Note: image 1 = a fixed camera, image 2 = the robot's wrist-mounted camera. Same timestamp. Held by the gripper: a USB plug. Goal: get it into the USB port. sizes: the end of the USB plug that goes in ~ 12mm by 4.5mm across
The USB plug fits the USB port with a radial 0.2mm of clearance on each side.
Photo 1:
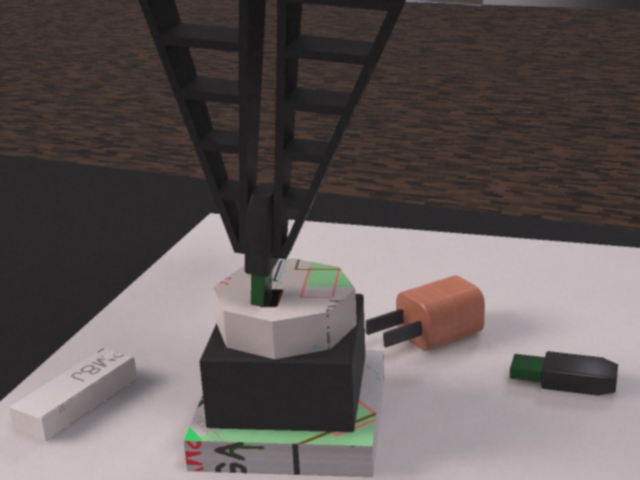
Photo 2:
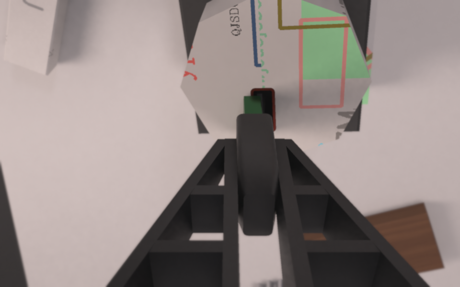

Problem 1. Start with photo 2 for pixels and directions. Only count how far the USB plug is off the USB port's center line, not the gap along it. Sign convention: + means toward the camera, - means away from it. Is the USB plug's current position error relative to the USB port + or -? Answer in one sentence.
The error is -.

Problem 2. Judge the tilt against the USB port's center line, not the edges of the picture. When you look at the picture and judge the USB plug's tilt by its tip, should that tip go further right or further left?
The tip should go further right.

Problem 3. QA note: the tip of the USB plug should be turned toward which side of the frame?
Right

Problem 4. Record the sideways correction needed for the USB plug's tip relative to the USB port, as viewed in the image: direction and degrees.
Right, 6°

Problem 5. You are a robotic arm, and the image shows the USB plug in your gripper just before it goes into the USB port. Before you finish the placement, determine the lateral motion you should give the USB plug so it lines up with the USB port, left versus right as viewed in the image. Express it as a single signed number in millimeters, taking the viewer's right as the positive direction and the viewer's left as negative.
+3.1 mm

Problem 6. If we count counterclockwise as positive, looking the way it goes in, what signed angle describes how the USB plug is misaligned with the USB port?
-5°
